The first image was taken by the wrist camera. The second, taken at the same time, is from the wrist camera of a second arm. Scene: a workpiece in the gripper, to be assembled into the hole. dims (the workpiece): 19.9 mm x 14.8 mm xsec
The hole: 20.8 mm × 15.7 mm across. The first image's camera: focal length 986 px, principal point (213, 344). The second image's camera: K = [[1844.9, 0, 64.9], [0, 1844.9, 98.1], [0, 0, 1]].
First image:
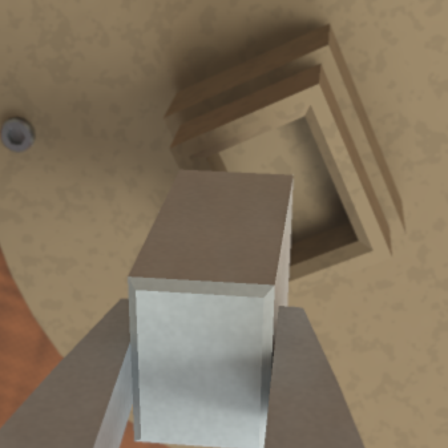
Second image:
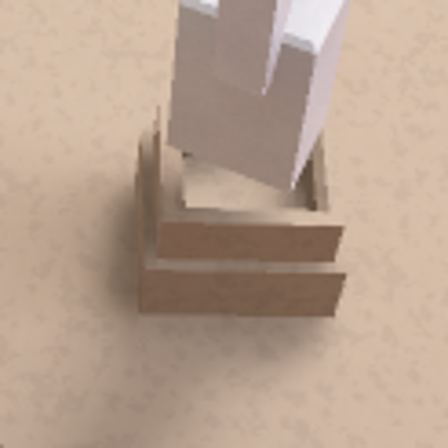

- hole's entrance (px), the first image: (282, 204)
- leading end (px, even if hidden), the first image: (235, 240)
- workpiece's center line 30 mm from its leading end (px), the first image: (206, 346)
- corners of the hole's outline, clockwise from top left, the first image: (204, 161), (304, 119), (359, 245), (262, 281)
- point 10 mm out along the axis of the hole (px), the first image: (278, 231)
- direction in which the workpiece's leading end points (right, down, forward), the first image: [0.13, -0.48, 0.87]
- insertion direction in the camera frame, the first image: [0.12, -0.50, 0.86]
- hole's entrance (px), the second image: (249, 162)
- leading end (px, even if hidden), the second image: (245, 136)
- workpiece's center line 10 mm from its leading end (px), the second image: (251, 97)
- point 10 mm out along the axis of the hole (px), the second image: (257, 125)
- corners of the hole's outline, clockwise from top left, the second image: (182, 120), (310, 123), (318, 204), (186, 202)
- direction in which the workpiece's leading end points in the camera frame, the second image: [-0.01, 0.59, 0.81]
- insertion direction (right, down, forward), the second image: [-0.04, 0.59, 0.81]
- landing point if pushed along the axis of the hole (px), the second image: (235, 187)
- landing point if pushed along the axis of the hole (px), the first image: (245, 201)
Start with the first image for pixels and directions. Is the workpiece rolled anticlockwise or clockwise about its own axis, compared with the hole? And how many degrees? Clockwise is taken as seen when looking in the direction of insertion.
clockwise, 25.6°
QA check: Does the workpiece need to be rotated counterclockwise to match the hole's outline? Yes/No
Yes
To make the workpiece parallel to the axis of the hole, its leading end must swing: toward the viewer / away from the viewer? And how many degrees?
toward, 1.5°
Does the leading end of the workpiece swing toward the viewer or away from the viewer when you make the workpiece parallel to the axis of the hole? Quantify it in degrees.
toward, 1.5°
